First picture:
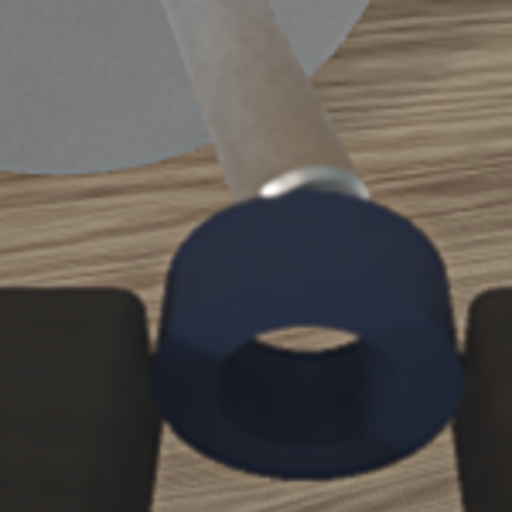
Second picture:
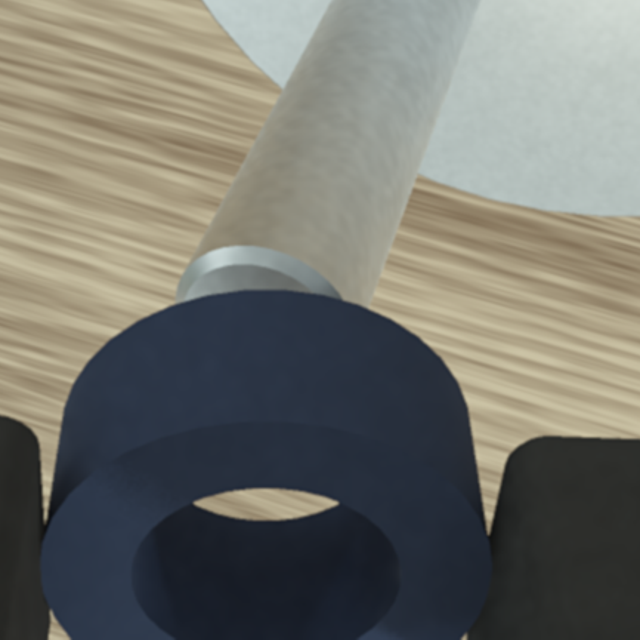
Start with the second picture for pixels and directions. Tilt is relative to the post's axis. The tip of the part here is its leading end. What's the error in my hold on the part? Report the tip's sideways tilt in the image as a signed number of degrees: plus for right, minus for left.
-16°
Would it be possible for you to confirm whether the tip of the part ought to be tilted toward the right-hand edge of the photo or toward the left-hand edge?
It ought to be tilted toward the right-hand edge.
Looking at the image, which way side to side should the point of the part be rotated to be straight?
Right
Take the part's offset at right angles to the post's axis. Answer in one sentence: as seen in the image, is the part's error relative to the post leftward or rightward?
Its error is rightward.
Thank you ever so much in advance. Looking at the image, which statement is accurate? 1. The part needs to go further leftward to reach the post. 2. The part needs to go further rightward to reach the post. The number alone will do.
1
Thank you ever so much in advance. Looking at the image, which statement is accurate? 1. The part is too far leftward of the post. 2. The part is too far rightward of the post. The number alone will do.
2
